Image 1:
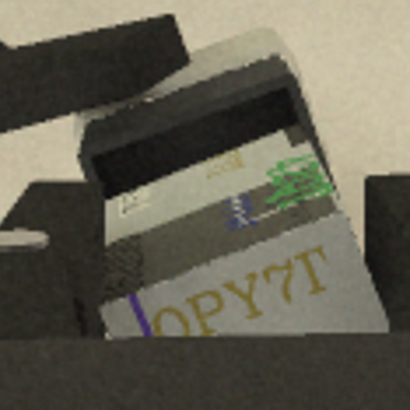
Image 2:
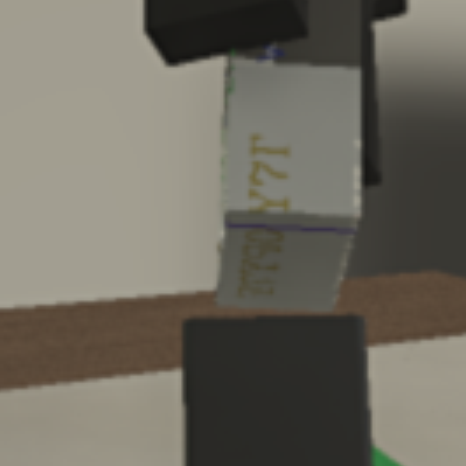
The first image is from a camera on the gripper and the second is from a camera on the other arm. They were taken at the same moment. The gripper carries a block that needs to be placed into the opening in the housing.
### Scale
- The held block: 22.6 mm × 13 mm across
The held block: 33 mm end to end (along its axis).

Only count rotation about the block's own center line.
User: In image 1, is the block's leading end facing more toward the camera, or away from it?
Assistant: away

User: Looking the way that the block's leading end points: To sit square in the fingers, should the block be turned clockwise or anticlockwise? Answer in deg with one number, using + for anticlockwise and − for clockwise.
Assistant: -21
